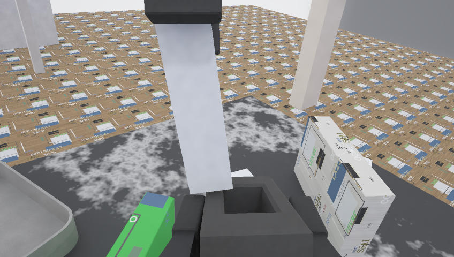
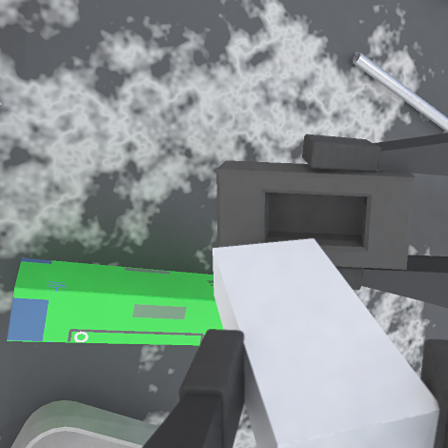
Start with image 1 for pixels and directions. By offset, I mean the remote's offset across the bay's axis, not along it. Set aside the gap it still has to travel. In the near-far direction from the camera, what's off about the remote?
It's too far from the camera.
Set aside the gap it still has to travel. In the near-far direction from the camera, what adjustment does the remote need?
Move it nearer the camera.
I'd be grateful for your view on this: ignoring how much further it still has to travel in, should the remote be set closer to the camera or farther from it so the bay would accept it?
closer
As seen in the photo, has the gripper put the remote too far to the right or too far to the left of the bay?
It has put it too far to the left.
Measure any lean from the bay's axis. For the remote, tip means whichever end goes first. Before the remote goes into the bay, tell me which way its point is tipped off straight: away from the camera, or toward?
Away
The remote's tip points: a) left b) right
b
